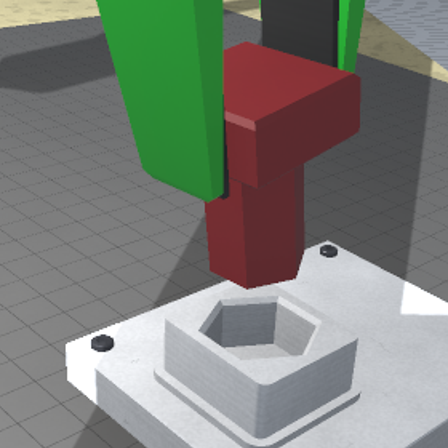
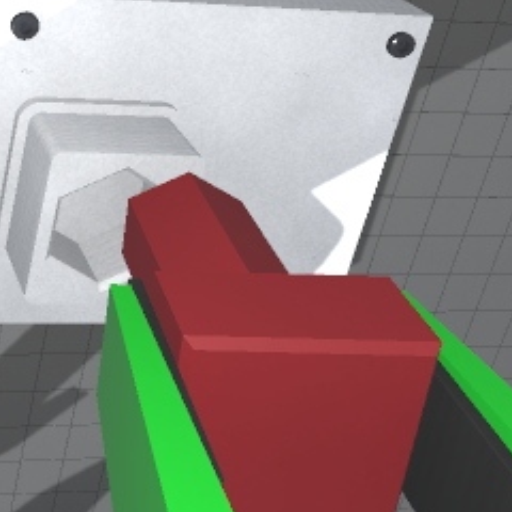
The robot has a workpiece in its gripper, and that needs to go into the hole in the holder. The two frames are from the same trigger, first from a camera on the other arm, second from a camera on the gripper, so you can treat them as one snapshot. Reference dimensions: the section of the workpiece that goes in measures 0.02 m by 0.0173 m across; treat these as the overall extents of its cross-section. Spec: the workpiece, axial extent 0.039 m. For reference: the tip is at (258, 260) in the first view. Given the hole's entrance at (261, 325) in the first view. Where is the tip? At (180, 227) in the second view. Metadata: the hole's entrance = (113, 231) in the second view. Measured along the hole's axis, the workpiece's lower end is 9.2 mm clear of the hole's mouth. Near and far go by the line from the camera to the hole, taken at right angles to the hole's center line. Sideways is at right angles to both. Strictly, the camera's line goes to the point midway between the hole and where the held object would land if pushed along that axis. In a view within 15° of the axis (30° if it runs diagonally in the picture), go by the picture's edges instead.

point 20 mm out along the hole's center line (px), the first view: (268, 235)
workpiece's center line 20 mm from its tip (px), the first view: (254, 172)
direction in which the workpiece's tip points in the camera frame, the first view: [0.01, 0.82, 0.57]
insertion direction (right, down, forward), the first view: [-0.09, 0.87, 0.49]
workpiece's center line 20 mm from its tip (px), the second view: (230, 322)
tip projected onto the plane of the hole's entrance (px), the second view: (155, 191)
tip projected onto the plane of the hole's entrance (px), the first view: (255, 300)
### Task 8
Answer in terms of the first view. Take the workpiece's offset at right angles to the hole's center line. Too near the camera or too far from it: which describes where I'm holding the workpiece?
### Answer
Too far from it.
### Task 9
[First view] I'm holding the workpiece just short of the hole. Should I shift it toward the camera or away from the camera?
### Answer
I should shift it toward the camera.
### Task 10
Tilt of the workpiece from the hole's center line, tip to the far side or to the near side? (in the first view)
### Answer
far side
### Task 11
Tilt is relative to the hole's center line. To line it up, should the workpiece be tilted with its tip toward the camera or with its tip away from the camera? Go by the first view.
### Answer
Tilt it 5° with its tip toward the camera.
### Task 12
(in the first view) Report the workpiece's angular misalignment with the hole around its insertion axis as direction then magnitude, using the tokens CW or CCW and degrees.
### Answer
CCW 5
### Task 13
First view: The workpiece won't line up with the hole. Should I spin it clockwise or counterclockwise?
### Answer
Spin it 5° clockwise.
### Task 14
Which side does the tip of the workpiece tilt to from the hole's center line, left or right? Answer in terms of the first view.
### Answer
right
